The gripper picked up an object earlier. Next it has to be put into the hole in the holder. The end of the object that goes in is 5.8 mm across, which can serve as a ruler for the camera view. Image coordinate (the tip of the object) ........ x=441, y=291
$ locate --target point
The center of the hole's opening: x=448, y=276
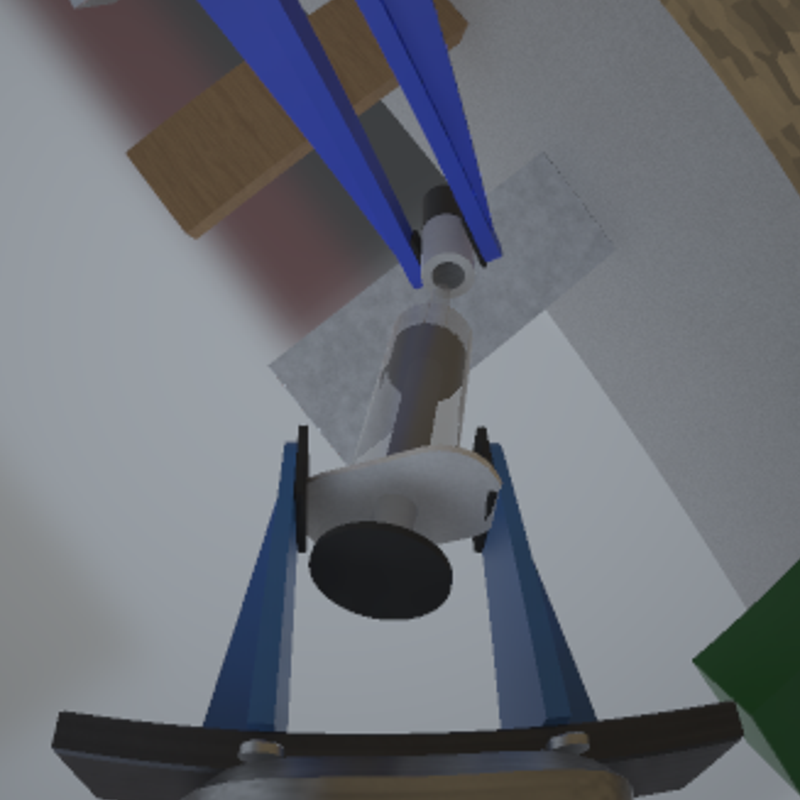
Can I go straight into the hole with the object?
Not yet. Swing the object's back end 6° right and 7° away from the camera, pivoting on its tip. Move the object 1.8 mm right and 1.4 mm toward the camera. Then guide it straight in.
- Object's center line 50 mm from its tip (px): x=416, y=413
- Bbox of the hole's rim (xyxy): [431, 262, 464, 289]
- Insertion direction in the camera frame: [0.11, -0.60, 0.79]
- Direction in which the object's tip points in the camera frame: [0.23, -0.51, 0.83]
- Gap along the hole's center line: 4.8 mm
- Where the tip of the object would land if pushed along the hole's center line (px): x=441, y=281
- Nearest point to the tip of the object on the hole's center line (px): x=448, y=286
